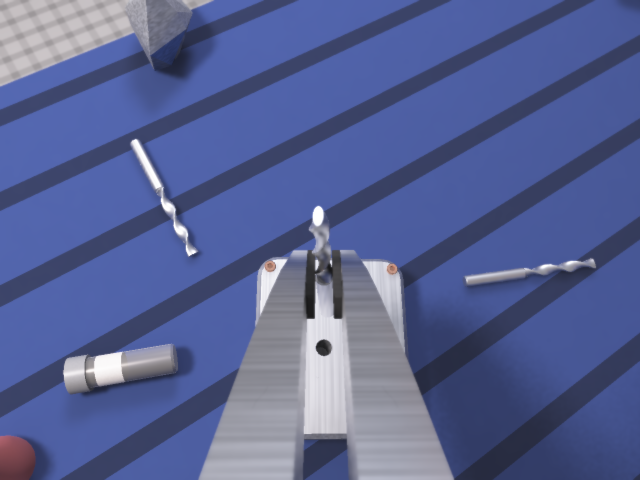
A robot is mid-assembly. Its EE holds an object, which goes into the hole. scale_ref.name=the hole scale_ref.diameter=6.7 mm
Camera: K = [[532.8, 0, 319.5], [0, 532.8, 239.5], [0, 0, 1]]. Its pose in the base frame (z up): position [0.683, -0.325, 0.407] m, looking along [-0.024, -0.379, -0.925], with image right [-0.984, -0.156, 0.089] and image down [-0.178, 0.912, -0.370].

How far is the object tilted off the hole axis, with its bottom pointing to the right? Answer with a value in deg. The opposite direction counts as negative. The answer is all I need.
7.7
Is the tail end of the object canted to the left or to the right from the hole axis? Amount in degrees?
Left, 7.7 degrees
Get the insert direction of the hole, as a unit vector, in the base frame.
[0.00, 0.00, -1.00]
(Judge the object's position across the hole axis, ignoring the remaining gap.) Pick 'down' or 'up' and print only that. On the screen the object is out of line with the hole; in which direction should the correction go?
down
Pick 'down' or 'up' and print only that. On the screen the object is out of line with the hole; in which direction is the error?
up
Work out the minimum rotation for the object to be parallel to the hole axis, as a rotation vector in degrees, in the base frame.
[-4, -9, 0]
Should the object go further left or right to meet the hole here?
right
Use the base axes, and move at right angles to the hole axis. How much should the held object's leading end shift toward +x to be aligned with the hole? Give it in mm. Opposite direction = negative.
-3.2
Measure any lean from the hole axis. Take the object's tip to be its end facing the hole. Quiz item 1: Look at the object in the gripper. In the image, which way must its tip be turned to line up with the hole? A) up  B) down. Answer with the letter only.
A
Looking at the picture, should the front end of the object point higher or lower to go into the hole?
higher
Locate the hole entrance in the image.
x=324, y=347
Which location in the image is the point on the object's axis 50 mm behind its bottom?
x=321, y=249
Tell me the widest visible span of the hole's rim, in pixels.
16 px
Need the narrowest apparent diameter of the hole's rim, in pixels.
16 px
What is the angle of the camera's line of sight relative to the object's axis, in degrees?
19.9 degrees
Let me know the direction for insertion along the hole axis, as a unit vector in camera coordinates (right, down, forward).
[-0.09, 0.37, 0.92]
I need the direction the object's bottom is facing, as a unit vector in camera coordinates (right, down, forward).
[0.05, 0.46, 0.89]
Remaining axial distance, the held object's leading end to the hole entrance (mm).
Can't tell exactly from nearly end-on: roughly 16 to 40 mm. A side view would settle it.
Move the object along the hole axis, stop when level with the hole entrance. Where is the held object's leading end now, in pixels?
x=318, y=331
